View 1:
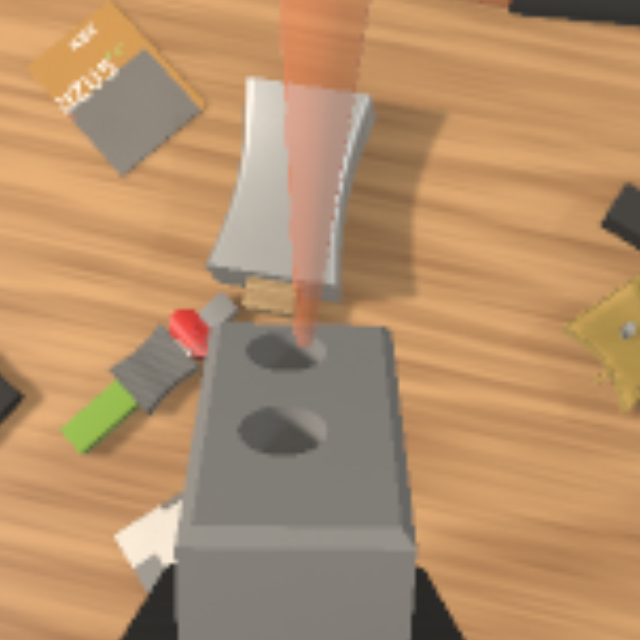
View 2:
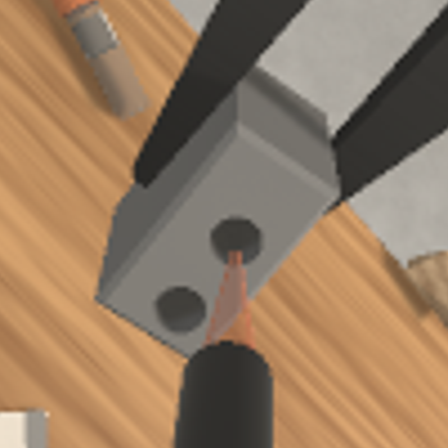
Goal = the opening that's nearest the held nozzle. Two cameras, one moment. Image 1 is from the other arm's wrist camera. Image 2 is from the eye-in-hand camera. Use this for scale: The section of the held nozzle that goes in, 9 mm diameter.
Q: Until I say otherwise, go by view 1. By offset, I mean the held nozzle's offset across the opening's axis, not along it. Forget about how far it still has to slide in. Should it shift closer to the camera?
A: No
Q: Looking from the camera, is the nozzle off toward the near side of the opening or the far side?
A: Near side
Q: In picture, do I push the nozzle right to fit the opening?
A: No
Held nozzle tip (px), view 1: [304, 342]
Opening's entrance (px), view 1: [282, 430]
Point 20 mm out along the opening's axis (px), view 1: [285, 265]
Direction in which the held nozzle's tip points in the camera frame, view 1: [-0.08, 0.89, 0.45]
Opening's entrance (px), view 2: [236, 241]
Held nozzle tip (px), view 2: [235, 254]
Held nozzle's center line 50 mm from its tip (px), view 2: [224, 413]
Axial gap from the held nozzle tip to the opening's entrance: 13 mm
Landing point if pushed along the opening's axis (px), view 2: [235, 223]
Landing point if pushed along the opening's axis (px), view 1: [302, 445]
